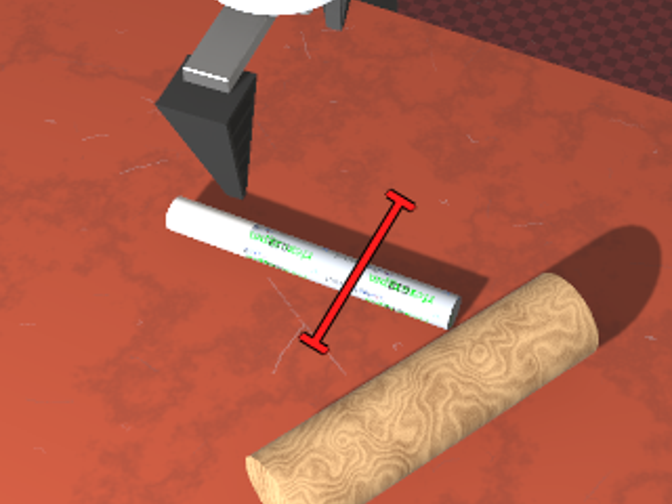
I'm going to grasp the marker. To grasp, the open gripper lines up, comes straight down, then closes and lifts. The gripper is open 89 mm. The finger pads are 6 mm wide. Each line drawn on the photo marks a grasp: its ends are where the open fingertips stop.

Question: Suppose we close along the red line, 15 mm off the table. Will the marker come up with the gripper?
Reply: No.
